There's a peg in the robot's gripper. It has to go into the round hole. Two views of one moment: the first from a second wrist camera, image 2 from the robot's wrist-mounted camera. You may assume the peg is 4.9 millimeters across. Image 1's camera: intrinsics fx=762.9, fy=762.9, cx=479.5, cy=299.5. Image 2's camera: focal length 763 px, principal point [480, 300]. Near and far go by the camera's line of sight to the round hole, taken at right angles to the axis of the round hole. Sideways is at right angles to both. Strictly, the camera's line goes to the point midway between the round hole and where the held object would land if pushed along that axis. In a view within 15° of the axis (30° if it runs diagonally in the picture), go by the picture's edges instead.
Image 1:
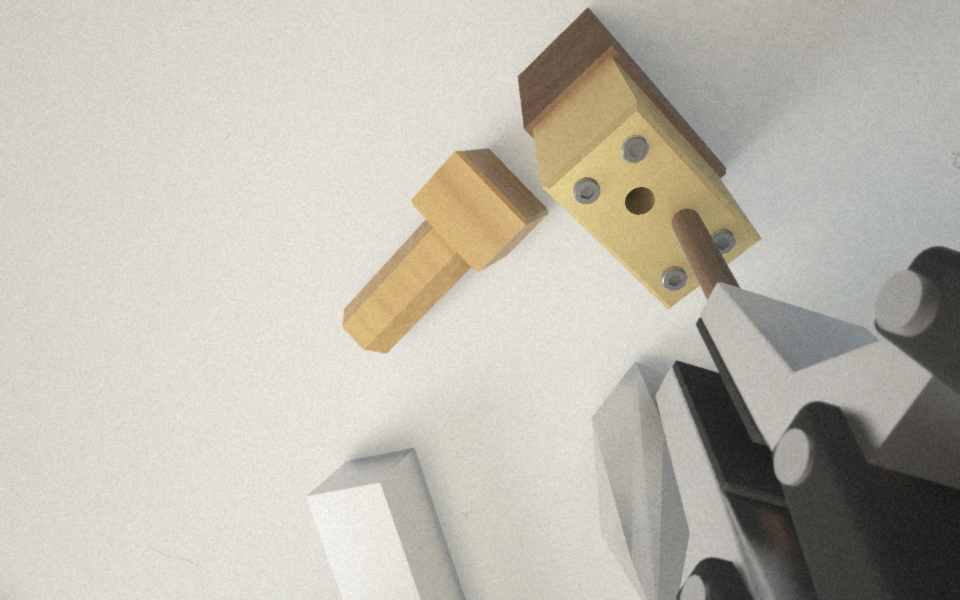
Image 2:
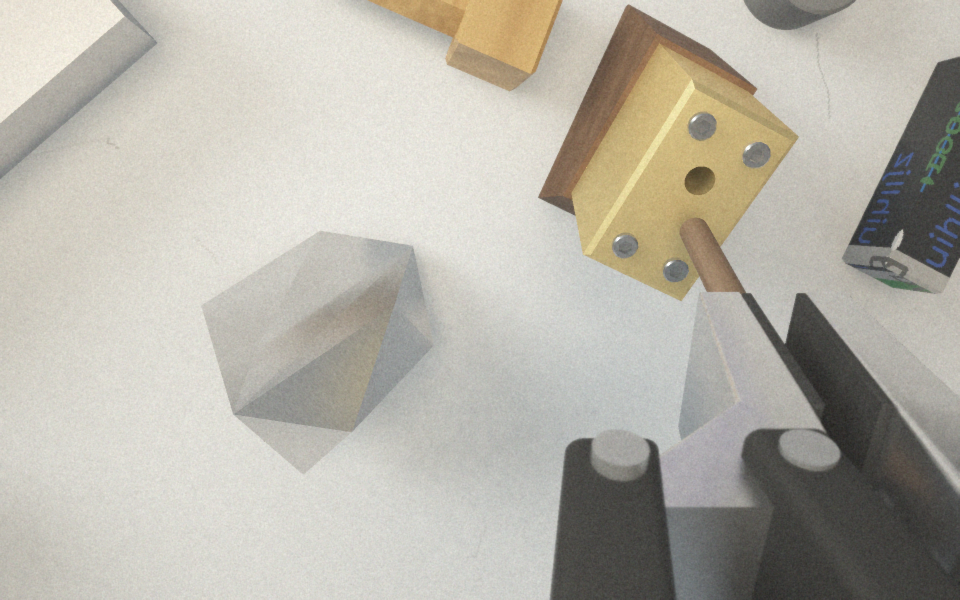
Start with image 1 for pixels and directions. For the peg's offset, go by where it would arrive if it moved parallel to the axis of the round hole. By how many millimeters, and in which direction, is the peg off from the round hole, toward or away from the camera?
6.4 mm away from the camera
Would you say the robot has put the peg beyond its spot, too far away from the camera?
Yes
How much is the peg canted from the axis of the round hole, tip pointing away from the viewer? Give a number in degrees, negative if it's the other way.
0
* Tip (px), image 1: [685, 221]
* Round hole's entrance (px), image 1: [639, 201]
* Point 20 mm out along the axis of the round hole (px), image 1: [662, 254]
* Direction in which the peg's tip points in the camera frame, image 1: [0.01, -0.51, 0.86]
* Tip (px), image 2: [693, 230]
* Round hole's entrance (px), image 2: [699, 180]
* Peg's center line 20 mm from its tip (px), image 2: [721, 284]
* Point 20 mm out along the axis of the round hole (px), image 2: [729, 227]
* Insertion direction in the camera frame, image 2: [0.04, -0.48, 0.88]
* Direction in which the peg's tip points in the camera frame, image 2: [0.04, -0.48, 0.88]
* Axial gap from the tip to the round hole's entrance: 2.0 mm
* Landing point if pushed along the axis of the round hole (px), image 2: [691, 226]
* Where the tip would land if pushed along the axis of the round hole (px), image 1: [683, 216]
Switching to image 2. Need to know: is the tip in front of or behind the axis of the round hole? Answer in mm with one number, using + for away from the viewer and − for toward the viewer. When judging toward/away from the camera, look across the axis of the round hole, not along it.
6.8
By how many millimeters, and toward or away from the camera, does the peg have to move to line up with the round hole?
6.8 mm toward the camera.
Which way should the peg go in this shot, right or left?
It should go right.
